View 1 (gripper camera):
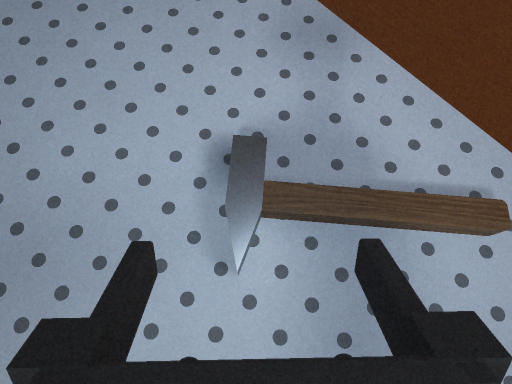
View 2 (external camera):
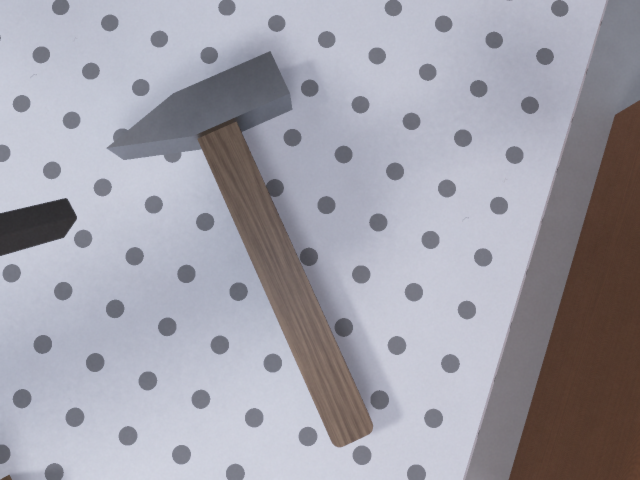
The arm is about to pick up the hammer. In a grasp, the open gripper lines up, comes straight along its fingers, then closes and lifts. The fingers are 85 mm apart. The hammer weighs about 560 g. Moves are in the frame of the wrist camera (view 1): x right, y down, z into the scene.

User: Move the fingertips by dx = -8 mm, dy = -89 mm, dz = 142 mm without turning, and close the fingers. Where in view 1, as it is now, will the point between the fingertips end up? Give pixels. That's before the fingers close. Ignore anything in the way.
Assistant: (247, 119)

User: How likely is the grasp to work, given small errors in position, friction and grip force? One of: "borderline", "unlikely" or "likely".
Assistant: borderline

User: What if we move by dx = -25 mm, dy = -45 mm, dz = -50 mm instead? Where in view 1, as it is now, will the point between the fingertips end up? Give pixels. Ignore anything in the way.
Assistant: (165, 128)

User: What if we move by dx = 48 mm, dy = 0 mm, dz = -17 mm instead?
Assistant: (387, 266)

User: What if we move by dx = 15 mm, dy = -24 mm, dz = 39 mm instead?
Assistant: (283, 199)
